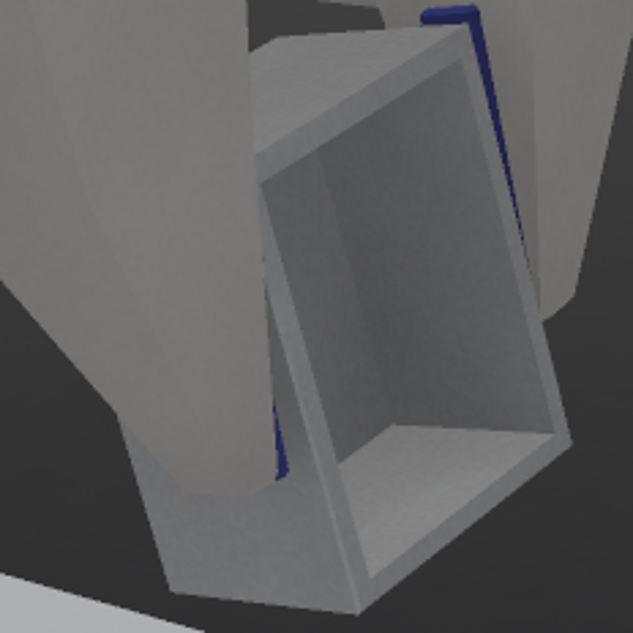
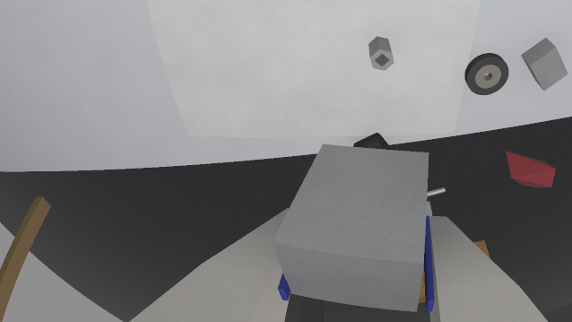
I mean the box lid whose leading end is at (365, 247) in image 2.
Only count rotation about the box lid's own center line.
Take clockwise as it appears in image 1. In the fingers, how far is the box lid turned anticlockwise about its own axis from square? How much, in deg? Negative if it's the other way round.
4

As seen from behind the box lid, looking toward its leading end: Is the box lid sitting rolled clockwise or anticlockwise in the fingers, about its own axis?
clockwise
